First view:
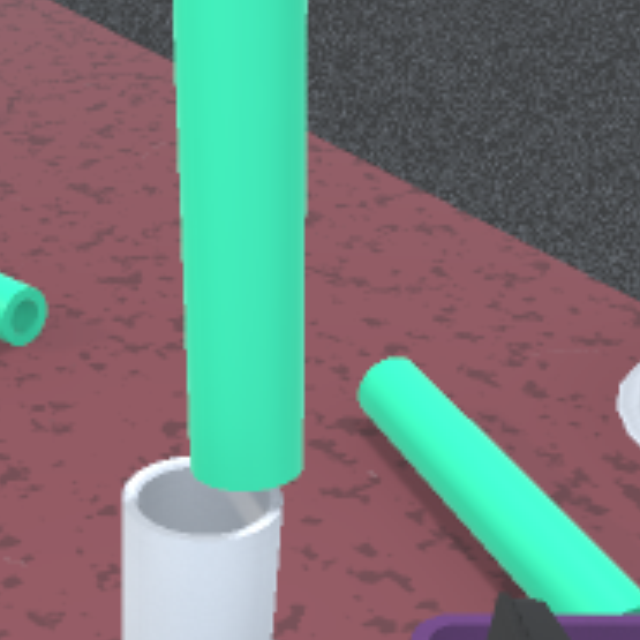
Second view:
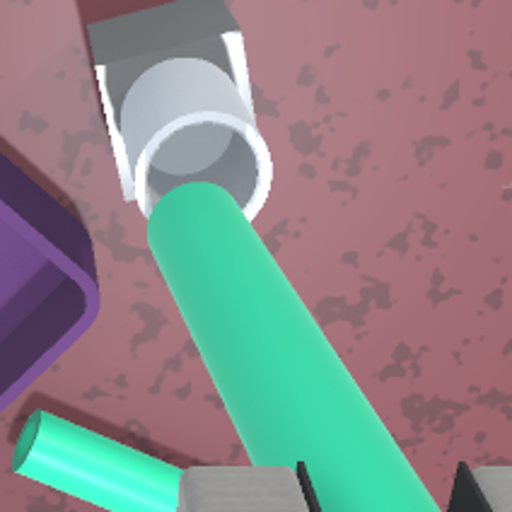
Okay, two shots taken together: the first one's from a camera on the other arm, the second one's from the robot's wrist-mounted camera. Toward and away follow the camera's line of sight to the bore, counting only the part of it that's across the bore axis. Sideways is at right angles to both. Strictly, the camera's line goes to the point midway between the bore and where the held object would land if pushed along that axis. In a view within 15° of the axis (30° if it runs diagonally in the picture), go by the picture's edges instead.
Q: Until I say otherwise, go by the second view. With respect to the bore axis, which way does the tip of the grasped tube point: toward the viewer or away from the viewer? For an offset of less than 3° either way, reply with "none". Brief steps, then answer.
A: Tip at (193, 227)
50 mm back along its center line: (289, 397)
If it were straight, that would be at (248, 396)
The difference has a component of 15.5 px away from the viewer
At about 7.42 px/mm, that's 15.5 / 7.42 = 2.1 mm
Its back end leans asin(2.1 / 50) = 2° that way, so its tip points toward the viewer
So: none
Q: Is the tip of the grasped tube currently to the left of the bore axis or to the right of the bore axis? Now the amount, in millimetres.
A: Left, 3.5 mm
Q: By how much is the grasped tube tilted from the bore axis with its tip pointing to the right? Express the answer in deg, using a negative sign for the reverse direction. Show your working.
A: Tip at (193, 227)
50 mm back along its center line: (289, 397)
If it were straight, that would be at (248, 396)
The difference has a component of 39.2 px to the right
At about 8.94 px/mm, that's 39.2 / 8.94 = 4.4 mm
Its back end leans asin(4.4 / 50) = 5° that way, so its tip points to the left
So: -5
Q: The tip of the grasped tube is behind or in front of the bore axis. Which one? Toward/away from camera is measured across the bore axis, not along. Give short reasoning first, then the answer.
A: The second view: tip at (193, 227), bore at (203, 179)
The first view: tip at (246, 465), bore at (202, 496)
Let g be the gap along the axis, d the offset away from the second view's camera, and s the offset to the right in the second view
s ≈ -3.5 mm
In the second view it looks 6.0 mm out along the axis: 0.37 g + 0.93 d + 0.02 s = 6.0
In the first view it looks 4.0 mm out along the axis: 0.85 g + 0.49 d + 0.2 s = 4.0
Solving: g = 2.3 mm, d = 5.6 mm
So: Behind
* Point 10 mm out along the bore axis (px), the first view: (205, 425)
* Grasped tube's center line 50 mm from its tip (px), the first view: (240, 42)
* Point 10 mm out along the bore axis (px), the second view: (212, 204)
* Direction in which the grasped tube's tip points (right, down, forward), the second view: [-0.10, -0.55, 0.83]
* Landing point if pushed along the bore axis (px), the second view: (191, 221)
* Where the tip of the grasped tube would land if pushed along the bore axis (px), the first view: (245, 481)
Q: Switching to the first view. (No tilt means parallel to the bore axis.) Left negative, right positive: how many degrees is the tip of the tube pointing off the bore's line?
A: 4°
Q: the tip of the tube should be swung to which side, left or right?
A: left
